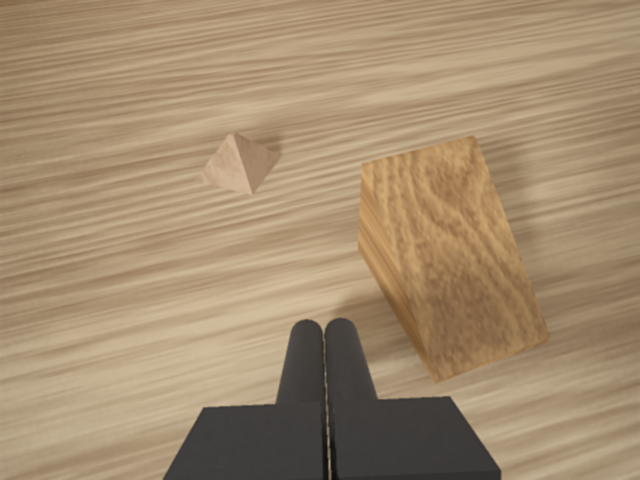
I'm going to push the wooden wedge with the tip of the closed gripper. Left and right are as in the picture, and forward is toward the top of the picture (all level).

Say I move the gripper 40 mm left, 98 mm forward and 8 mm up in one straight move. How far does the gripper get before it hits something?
All the way

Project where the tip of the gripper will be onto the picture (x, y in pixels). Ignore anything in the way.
[239, 159]

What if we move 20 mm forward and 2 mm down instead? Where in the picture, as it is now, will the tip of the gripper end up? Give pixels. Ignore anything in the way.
[324, 302]

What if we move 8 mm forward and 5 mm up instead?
[323, 318]
